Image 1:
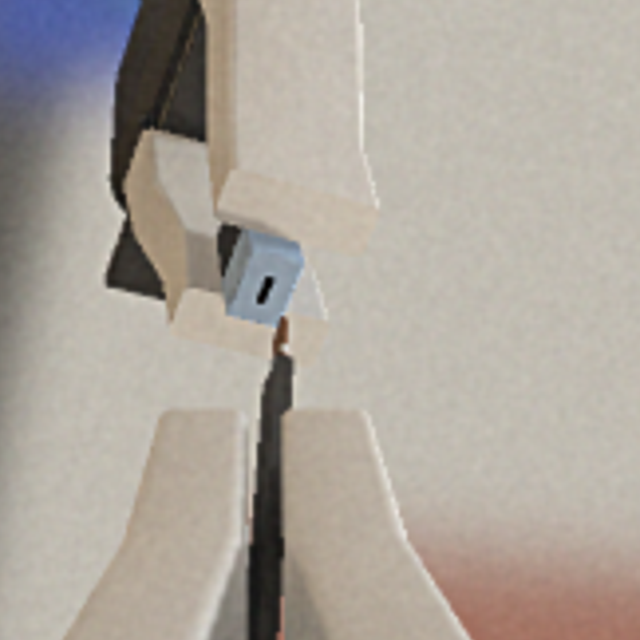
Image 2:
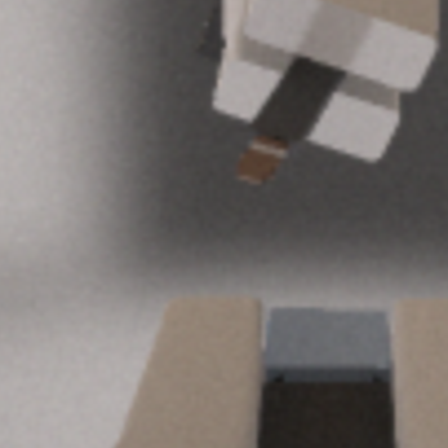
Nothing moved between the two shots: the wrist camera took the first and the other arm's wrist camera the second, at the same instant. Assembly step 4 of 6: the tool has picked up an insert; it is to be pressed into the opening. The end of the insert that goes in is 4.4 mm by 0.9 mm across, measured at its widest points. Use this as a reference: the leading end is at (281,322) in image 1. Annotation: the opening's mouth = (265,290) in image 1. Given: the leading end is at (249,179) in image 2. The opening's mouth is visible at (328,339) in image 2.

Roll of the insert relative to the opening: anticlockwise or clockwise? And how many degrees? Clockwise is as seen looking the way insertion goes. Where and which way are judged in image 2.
Hard to tell from this view: somewhere between 22 degrees clockwise and 9 degrees anticlockwise. I'd look again from closer, or from another side.
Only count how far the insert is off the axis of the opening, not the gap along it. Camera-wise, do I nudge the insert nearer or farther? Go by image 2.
farther
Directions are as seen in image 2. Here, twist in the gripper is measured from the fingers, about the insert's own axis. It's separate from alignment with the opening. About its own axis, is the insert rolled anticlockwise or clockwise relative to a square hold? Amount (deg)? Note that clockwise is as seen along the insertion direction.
Unclear from this view: somewhere between 31 degrees clockwise and 1 degree anticlockwise. I'd look again from closer, or from another side.
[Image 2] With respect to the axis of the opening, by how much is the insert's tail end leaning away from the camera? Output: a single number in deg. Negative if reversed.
-5
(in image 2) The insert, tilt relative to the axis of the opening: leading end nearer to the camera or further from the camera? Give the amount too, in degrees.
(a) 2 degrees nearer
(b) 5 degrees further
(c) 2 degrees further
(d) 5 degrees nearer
b
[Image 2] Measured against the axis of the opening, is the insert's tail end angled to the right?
Yes
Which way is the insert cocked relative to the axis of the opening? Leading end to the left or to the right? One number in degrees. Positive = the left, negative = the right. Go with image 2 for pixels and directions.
18
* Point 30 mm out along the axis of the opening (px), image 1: (291,429)
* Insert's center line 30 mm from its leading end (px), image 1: (265,556)
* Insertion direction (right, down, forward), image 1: [-0.10, -0.38, 0.92]
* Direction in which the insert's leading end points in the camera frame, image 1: [0.07, -0.62, 0.78]
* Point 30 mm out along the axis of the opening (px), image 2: (329,167)
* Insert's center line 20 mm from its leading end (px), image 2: (307,86)
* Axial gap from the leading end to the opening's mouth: 22 mm
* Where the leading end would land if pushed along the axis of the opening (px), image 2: (234,309)
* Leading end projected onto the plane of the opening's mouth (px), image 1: (263,230)
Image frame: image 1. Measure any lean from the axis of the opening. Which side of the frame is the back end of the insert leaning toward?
Left
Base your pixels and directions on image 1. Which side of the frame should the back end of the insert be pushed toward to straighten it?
Right
